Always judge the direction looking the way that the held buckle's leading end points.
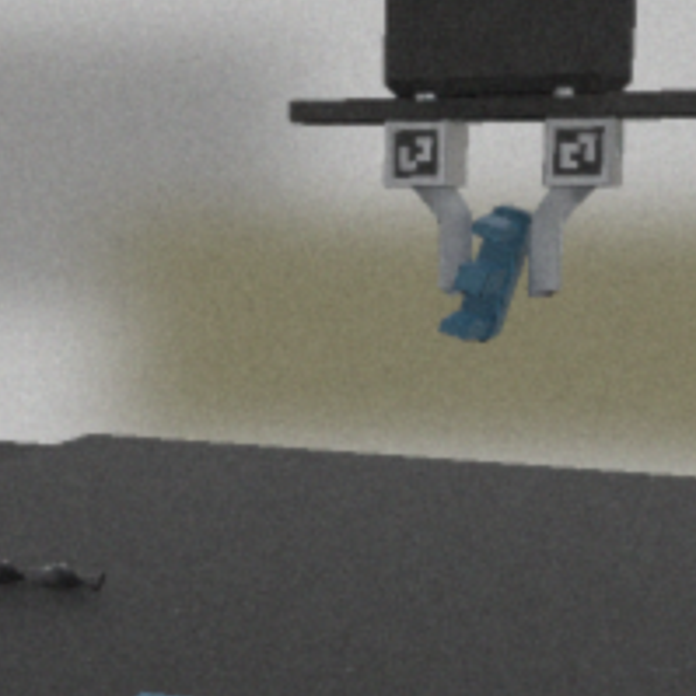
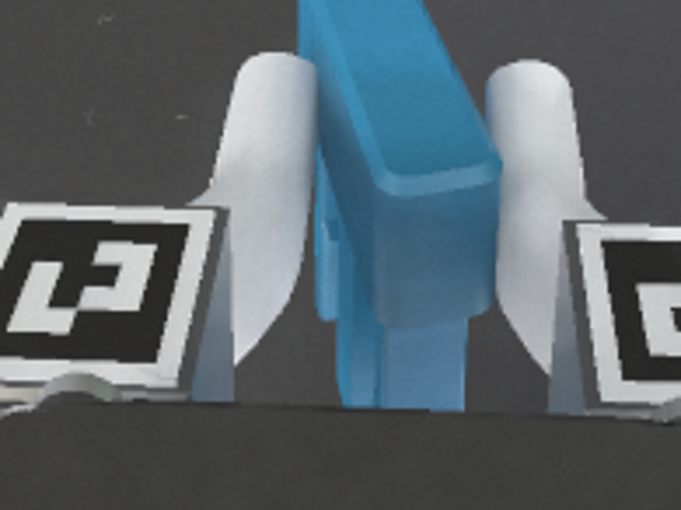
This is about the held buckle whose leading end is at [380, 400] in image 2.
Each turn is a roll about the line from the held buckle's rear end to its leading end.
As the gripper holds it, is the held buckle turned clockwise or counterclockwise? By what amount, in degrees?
17° counterclockwise
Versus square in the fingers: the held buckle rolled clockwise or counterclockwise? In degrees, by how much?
17° counterclockwise
